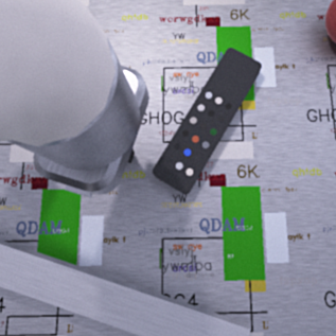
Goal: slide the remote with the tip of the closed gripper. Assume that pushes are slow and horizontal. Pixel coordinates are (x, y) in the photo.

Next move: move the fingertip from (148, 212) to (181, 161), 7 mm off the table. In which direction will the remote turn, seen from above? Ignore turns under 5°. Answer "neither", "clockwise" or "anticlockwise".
neither
